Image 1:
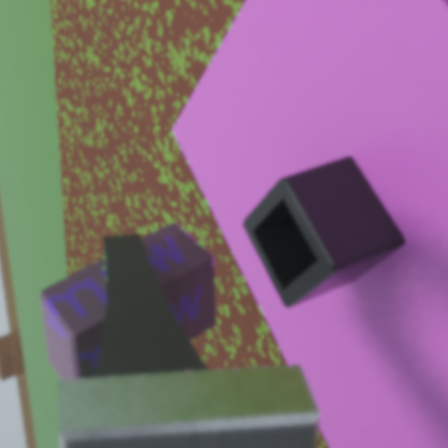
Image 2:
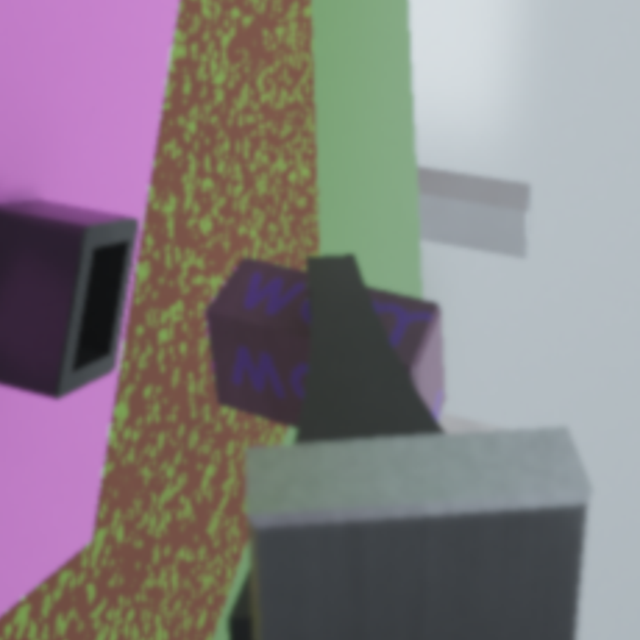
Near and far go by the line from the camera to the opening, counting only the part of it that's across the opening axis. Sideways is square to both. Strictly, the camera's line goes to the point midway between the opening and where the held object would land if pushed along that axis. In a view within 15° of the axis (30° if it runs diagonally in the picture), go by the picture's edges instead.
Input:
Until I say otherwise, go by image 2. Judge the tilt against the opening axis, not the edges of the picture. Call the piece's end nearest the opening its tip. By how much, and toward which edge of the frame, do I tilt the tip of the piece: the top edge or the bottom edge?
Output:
2° toward the bottom edge

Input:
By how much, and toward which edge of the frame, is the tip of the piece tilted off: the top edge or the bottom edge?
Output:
2° toward the top edge

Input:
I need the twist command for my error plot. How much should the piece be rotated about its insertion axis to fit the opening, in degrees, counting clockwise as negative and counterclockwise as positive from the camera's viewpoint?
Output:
-32°

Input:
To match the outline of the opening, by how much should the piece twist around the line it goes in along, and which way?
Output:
Clockwise, 32°.

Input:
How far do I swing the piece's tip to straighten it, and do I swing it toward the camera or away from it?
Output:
8°, toward the camera

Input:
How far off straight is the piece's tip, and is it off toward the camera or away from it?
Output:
8°, away from the camera

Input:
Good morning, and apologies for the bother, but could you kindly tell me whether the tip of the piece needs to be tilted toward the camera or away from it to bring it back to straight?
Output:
Toward

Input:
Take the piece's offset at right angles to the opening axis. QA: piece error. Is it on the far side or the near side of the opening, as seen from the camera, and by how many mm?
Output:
Far side, 0.9 mm

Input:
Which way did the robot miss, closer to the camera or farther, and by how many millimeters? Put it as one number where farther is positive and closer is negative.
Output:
+0.9 mm

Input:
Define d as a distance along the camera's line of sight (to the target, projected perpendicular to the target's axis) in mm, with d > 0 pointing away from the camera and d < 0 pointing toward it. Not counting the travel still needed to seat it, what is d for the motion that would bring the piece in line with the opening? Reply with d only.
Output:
-0.9
